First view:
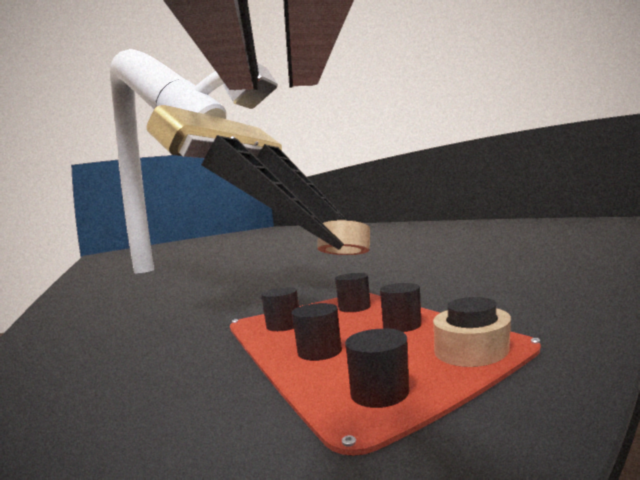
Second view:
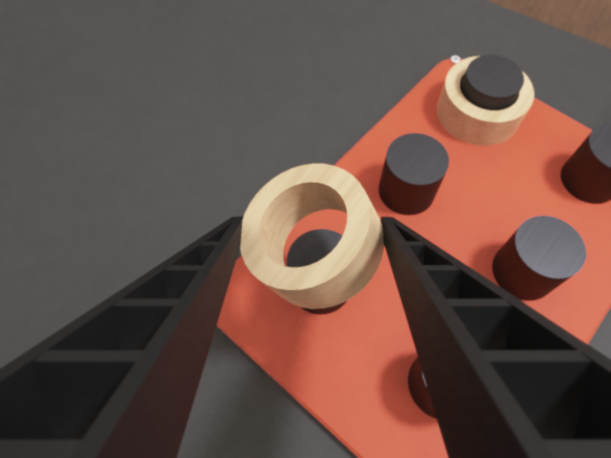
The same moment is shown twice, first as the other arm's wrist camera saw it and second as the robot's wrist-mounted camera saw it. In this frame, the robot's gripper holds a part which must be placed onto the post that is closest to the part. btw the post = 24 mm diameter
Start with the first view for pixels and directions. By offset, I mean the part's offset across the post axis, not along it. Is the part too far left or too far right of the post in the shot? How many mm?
Left, 3.9 mm

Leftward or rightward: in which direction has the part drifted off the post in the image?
Leftward

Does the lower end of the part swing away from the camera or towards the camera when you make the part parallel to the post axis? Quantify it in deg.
Away, 20 deg

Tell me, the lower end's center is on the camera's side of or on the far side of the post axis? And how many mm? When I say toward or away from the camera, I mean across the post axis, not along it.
Far side, 1.6 mm

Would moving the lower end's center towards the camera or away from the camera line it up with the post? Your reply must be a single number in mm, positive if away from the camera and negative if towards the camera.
-1.6

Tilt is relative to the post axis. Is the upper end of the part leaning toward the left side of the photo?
No

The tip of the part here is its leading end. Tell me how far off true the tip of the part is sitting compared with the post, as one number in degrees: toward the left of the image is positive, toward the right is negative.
7°
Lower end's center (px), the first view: (343, 250)
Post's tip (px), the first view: (351, 276)
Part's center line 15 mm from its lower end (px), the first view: (344, 230)
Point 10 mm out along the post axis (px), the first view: (350, 262)
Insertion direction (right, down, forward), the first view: [0.11, 0.99, 0.09]
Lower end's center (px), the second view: (322, 247)
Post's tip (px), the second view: (321, 260)
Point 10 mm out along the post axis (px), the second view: (322, 247)
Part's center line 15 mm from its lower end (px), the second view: (303, 225)
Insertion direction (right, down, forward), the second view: [0.00, 0.45, 0.89]
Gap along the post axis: 19.4 mm
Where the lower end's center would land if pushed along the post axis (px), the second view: (321, 271)
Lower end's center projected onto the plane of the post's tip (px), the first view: (346, 276)
